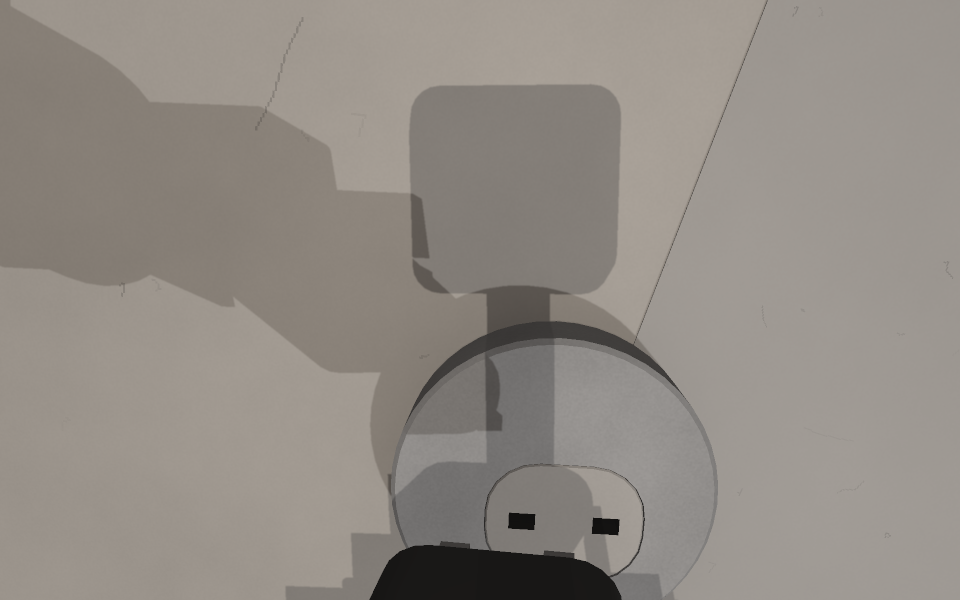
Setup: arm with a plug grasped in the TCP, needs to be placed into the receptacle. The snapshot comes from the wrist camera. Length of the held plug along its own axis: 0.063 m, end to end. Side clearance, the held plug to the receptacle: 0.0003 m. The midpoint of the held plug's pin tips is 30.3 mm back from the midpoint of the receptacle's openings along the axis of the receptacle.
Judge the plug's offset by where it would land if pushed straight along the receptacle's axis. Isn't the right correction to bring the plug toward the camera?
No
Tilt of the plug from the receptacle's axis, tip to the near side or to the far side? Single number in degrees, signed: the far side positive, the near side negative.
1
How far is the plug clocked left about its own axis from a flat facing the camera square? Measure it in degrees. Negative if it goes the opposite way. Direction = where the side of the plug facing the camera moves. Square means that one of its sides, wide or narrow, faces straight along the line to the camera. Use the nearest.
8
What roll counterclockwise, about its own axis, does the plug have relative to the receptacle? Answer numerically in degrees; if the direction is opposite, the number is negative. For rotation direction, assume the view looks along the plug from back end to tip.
2
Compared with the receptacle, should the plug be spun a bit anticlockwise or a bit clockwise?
clockwise
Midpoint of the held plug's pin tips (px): (506, 554)
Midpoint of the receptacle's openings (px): (563, 523)
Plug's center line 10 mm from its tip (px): (501, 584)
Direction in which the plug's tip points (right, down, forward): [0.14, -0.20, 0.97]
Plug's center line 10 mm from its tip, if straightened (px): (505, 585)
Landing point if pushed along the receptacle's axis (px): (508, 483)
